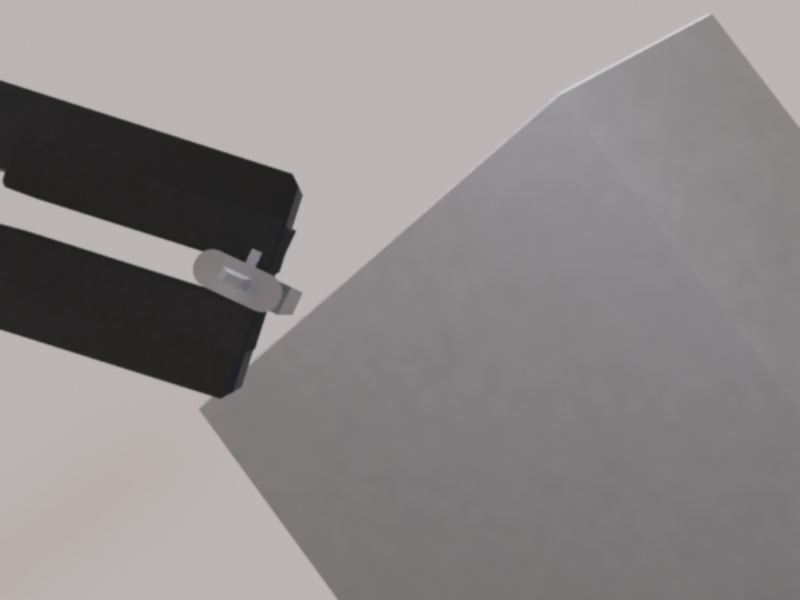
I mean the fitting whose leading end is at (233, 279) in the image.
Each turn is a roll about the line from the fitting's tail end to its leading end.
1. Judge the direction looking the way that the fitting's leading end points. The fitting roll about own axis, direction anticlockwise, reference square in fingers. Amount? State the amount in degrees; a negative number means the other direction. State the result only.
7
